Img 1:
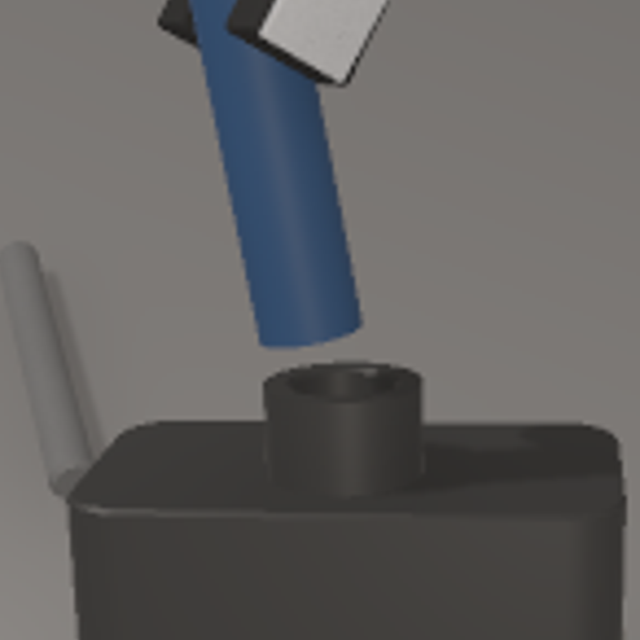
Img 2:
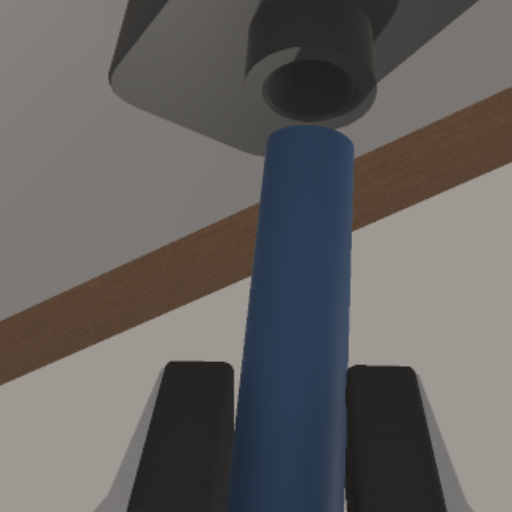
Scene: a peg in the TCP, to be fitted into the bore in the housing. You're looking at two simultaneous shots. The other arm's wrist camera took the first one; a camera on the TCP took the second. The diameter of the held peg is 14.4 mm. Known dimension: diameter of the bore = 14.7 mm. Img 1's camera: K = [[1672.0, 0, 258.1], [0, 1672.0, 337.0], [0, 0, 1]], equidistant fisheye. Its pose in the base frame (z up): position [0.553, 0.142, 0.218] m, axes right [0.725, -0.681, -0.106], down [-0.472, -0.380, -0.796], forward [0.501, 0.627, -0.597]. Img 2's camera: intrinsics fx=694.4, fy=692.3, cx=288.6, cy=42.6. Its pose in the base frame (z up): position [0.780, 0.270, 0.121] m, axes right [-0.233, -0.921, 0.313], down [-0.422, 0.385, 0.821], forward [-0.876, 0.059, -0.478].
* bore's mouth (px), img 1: (343, 381)
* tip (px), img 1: (311, 332)
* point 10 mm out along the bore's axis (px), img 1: (341, 311)
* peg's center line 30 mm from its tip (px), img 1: (268, 117)
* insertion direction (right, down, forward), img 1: [0.04, 0.97, 0.23]
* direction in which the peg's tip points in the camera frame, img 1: [0.19, 0.95, 0.23]
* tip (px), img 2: (310, 146)
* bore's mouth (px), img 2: (310, 92)
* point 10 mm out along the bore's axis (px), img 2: (310, 141)
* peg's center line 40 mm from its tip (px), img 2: (291, 420)
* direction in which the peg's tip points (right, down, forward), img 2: [0.08, -0.81, 0.59]
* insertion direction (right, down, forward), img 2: [0.02, -0.72, 0.70]
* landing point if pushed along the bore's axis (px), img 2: (310, 110)
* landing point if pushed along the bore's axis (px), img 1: (312, 386)

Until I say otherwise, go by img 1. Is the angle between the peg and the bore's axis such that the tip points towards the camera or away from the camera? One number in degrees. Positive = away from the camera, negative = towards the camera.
+1

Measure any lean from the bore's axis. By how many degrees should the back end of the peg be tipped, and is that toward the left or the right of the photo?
9°, toward the right.

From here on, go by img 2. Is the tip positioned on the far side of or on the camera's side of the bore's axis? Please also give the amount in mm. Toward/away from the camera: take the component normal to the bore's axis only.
far side, 4.8 mm

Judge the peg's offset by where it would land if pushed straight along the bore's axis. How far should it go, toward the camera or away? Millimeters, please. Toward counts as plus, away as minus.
+4.8 mm
